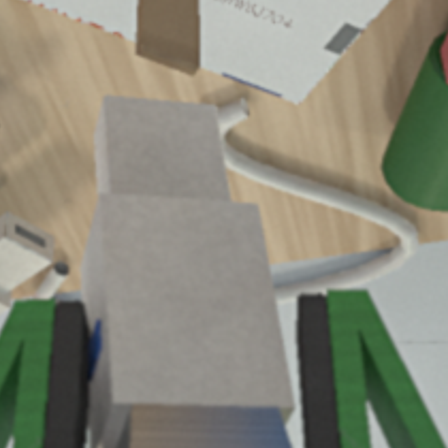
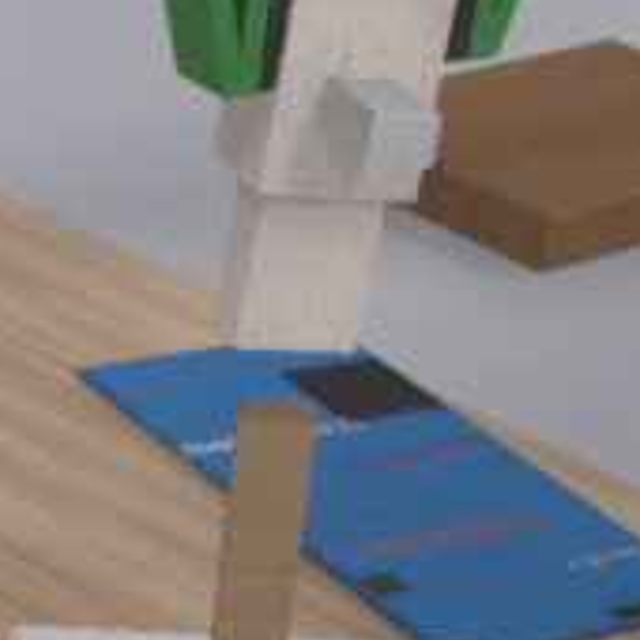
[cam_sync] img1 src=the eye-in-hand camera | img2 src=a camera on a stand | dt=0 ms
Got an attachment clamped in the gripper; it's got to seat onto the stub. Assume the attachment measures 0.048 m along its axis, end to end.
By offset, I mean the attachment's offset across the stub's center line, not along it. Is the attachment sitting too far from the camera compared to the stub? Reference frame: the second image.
No
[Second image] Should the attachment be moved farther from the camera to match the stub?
Yes
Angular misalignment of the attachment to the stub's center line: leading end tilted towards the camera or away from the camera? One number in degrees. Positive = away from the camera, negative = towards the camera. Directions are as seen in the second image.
-4.4
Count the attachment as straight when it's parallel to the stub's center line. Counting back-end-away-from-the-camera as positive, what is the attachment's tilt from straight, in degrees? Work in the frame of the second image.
4.4 degrees
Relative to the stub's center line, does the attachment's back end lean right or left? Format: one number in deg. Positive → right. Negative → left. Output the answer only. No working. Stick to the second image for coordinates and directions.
3.7
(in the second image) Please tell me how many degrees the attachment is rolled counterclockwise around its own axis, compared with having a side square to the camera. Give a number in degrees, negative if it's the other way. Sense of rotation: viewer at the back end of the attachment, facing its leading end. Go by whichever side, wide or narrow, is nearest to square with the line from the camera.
25.6
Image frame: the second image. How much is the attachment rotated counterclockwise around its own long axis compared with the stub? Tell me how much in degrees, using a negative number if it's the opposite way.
15.1
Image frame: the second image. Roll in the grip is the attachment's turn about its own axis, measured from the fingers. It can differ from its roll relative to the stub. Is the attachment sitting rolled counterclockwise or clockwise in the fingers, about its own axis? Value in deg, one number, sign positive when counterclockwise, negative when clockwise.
-15.8
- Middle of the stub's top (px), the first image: [167, 63]
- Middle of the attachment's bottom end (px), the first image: [154, 119]
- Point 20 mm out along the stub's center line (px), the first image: [165, 218]
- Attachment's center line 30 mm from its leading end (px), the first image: [183, 382]
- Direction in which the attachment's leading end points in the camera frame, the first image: [-0.10, -0.75, 0.66]
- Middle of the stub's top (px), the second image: [278, 402]
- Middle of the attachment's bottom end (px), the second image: [282, 339]
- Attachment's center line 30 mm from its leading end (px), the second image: [346, 3]
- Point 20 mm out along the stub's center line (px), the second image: [304, 188]
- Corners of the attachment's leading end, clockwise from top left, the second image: [208, 324], [328, 328], [356, 354], [234, 350]
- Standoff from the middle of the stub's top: 7 mm
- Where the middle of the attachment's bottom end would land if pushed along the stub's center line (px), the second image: [273, 410]
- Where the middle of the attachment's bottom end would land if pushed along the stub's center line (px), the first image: [155, 71]
